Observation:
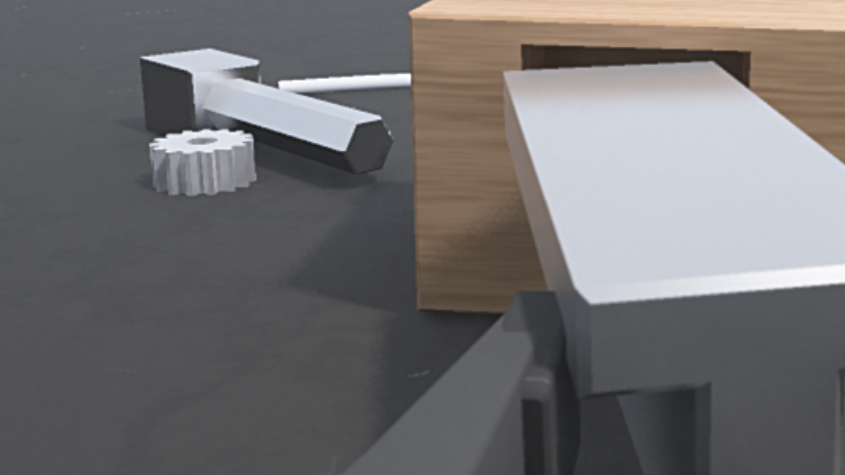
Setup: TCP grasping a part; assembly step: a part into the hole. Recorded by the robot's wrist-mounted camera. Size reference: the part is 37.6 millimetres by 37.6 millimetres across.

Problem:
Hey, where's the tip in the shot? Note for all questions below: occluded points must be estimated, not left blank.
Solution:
(610, 166)
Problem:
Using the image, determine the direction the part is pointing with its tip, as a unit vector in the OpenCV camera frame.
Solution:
[-0.19, -0.26, 0.95]
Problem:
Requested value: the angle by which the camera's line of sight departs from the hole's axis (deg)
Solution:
16°
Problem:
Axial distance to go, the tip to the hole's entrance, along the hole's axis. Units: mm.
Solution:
4.2 mm
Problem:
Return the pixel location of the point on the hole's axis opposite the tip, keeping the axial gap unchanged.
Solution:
(631, 164)
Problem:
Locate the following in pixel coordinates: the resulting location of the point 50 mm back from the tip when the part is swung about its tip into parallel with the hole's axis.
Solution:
(580, 263)
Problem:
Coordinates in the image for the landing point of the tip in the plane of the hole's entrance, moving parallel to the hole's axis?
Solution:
(612, 160)
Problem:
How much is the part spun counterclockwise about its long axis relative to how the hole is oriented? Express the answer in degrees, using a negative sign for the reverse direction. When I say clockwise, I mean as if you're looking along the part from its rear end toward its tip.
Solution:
2
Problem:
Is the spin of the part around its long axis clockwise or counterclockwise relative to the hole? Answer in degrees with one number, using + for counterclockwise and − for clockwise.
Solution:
2
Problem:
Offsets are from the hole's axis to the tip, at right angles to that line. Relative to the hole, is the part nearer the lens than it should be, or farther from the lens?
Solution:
Farther
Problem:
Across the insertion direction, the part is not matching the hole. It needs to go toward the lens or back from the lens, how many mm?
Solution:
Toward the lens, 1.3 mm.
